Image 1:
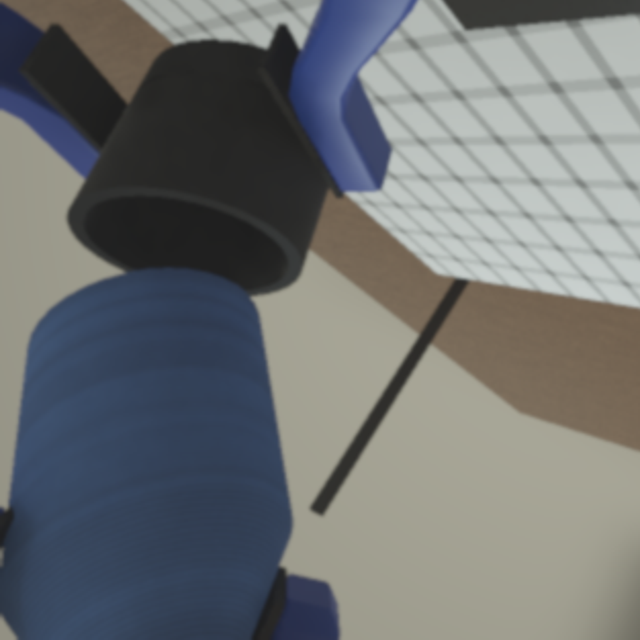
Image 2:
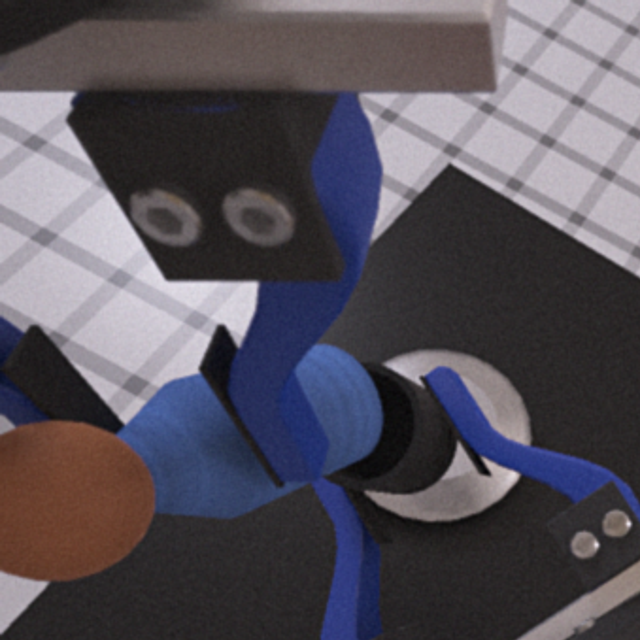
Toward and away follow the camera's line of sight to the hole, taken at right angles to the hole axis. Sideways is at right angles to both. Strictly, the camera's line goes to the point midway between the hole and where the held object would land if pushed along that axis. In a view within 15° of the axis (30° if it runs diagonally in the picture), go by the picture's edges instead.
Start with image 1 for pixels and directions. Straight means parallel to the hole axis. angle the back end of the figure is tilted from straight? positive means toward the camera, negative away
+26°
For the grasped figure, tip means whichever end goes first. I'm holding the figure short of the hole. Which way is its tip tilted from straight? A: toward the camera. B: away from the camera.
B
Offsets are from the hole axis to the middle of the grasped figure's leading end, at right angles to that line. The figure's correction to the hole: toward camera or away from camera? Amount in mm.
Toward camera, 2 mm.
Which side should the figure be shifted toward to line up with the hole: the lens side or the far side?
the lens side
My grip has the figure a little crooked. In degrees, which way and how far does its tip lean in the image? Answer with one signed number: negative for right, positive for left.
16°
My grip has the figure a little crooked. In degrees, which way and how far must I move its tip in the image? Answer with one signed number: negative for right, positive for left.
-16°
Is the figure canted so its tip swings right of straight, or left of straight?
Left
